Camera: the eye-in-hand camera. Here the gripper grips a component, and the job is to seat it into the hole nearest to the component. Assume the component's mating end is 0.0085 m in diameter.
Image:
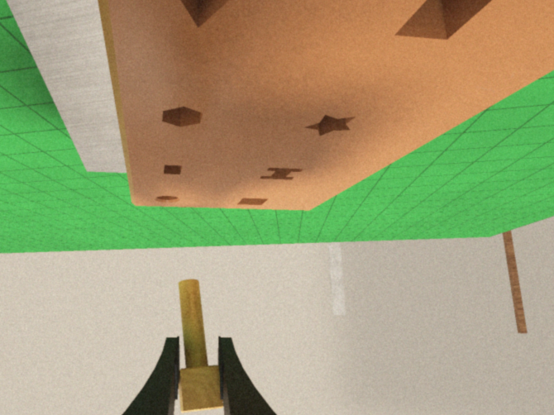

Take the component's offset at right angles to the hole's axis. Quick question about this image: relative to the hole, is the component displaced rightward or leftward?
It's displaced rightward.

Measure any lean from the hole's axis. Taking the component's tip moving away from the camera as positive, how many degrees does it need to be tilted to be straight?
-14°

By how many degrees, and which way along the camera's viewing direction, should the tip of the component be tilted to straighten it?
14° toward the camera

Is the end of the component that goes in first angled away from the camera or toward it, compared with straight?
away

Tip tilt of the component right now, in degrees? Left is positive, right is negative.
+5°

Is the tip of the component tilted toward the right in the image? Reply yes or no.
no
